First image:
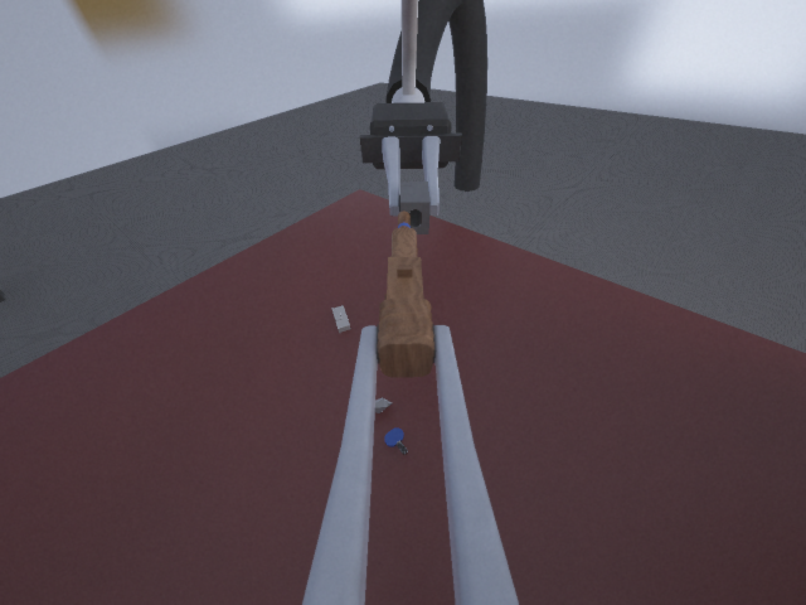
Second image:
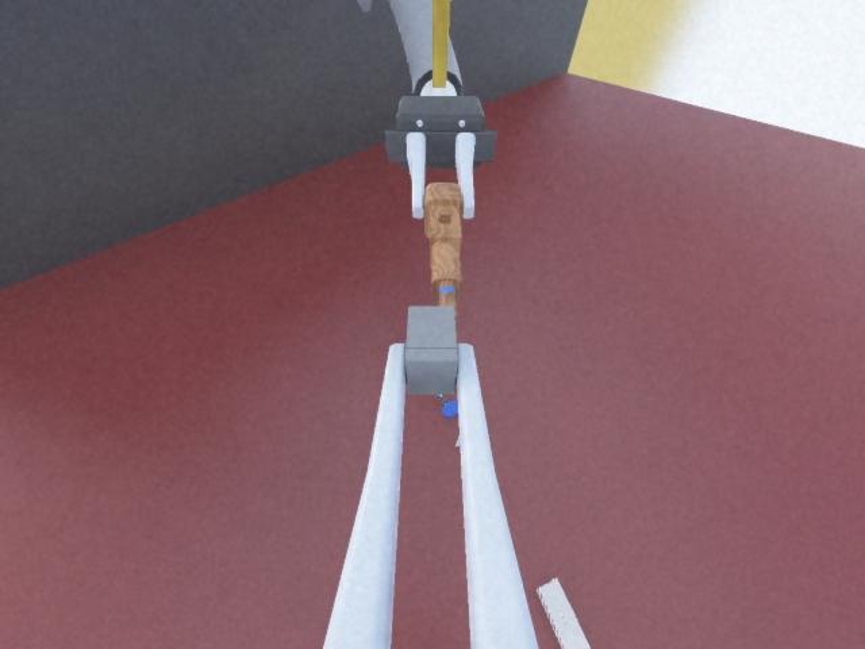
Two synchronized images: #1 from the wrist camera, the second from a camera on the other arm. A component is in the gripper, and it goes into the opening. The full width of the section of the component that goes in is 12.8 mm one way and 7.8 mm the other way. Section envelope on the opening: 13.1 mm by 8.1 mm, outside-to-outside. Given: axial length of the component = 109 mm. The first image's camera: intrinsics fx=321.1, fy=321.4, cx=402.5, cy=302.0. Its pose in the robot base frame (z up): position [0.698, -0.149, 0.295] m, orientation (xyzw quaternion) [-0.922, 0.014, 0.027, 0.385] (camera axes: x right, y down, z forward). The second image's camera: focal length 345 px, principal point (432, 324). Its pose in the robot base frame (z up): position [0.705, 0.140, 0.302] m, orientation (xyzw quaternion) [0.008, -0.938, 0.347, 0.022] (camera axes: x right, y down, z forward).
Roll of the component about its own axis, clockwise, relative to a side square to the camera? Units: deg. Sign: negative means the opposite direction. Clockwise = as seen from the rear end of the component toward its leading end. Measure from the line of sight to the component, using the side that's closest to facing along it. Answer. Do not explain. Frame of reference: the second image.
-4
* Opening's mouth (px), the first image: (415, 219)
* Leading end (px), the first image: (403, 219)
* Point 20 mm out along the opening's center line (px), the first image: (416, 236)
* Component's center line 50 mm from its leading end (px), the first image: (404, 269)
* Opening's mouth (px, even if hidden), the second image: (431, 325)
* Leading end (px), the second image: (447, 322)
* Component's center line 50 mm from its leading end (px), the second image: (445, 255)
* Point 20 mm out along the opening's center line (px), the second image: (431, 295)
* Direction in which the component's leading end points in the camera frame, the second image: [0.00, 0.74, -0.68]
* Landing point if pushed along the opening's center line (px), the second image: (448, 324)
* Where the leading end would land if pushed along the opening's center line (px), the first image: (403, 218)
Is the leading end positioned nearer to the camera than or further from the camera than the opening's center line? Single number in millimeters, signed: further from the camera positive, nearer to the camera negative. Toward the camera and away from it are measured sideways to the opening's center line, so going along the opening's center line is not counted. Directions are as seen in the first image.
-0.9
